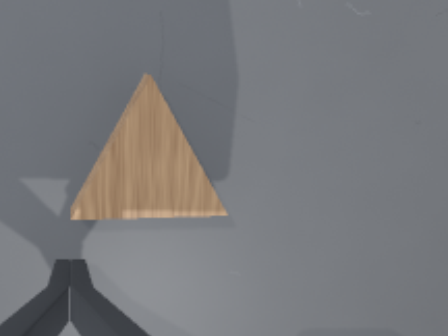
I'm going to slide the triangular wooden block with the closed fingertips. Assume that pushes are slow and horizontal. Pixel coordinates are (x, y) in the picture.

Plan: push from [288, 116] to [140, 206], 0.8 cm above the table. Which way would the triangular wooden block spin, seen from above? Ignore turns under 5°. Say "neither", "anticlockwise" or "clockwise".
clockwise
